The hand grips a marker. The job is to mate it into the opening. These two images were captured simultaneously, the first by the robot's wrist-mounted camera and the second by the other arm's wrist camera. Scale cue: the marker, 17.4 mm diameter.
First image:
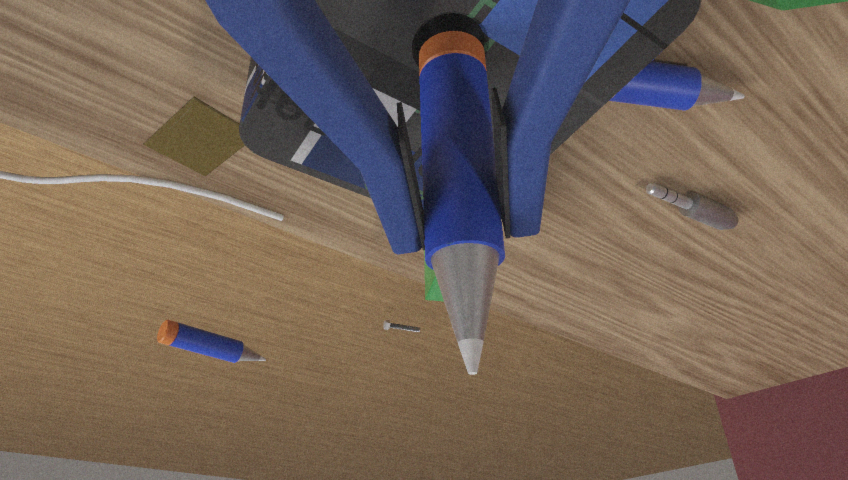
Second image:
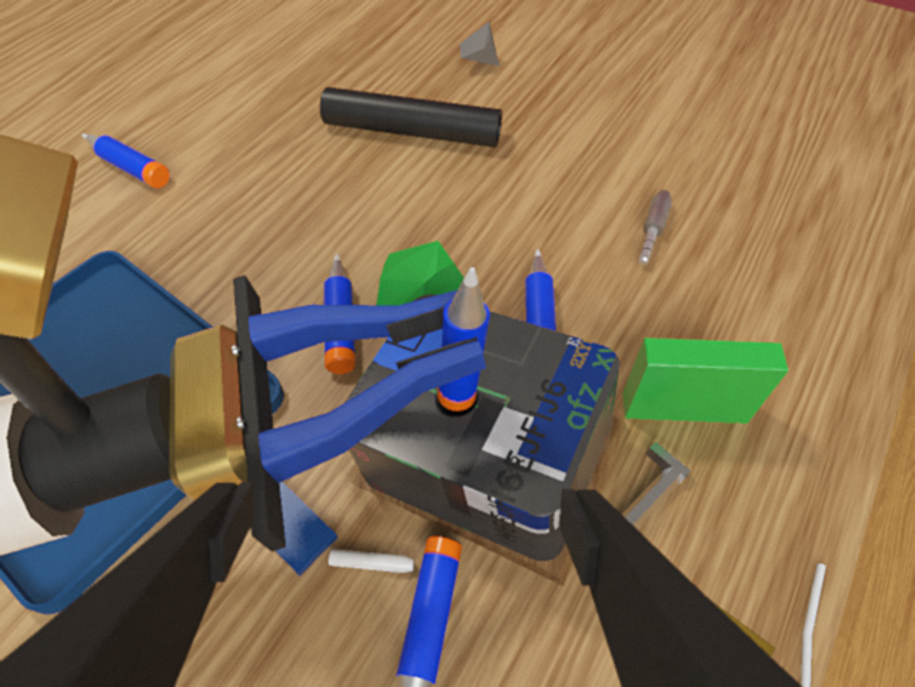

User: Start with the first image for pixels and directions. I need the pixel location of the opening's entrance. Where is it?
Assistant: (450, 47)
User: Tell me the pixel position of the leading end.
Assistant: (451, 53)
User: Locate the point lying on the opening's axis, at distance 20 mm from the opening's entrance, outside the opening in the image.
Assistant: (459, 94)
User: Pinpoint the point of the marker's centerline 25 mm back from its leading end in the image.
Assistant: (456, 128)
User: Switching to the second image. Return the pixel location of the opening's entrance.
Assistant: (456, 397)
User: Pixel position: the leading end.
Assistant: (456, 394)
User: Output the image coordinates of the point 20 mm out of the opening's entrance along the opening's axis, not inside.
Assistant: (450, 373)
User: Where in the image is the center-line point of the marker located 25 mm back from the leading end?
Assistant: (460, 364)
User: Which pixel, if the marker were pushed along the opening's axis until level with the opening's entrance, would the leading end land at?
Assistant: (457, 397)
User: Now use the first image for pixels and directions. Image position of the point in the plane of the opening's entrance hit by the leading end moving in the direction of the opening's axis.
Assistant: (450, 48)
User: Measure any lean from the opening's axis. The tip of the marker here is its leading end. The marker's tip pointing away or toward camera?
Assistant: toward
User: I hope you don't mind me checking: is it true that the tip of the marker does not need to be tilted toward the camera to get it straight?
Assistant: Yes
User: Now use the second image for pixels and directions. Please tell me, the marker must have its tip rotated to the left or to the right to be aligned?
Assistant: To the right.
